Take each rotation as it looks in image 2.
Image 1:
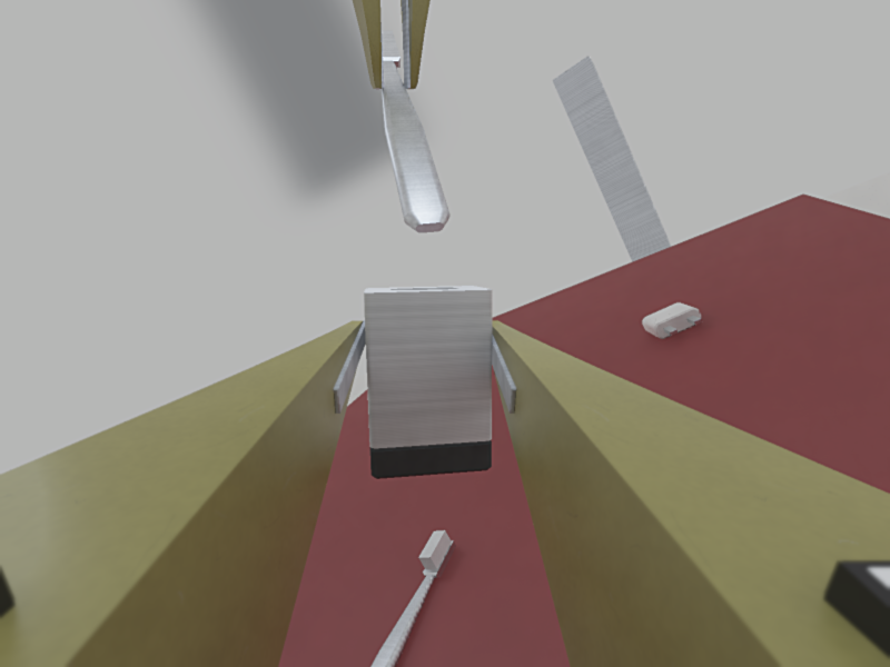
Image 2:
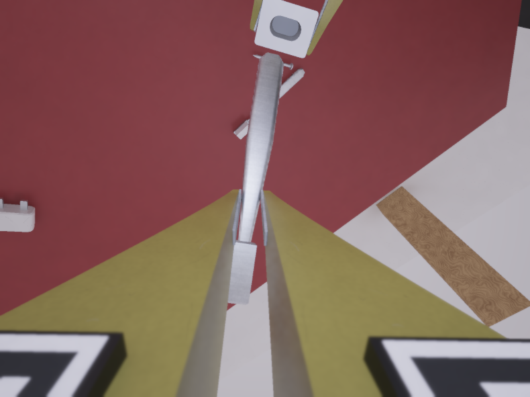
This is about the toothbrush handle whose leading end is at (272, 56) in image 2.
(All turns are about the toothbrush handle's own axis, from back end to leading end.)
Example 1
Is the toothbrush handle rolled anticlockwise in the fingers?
no
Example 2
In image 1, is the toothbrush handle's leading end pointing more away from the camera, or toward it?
toward
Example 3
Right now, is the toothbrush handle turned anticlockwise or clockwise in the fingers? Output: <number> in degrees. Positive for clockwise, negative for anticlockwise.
+6
